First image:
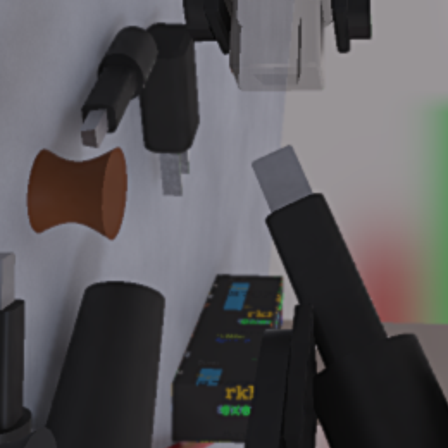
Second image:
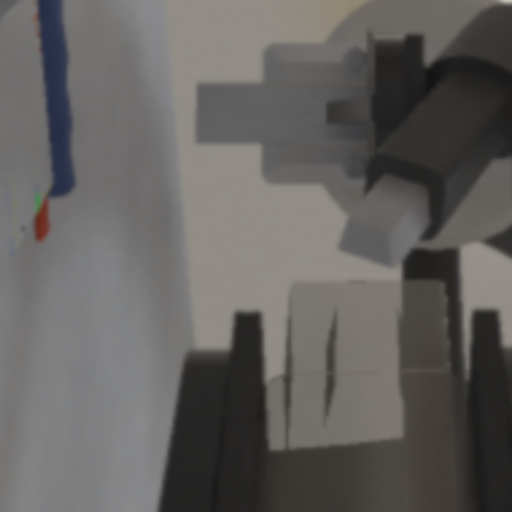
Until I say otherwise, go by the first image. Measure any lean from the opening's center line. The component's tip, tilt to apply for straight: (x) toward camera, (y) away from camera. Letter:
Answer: x

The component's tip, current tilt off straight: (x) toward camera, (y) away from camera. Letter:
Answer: y

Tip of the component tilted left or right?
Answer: Left

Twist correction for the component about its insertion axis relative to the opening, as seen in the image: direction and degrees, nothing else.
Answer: clockwise 5°

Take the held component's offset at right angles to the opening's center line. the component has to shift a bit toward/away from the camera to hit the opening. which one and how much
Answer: away, 2.3 mm
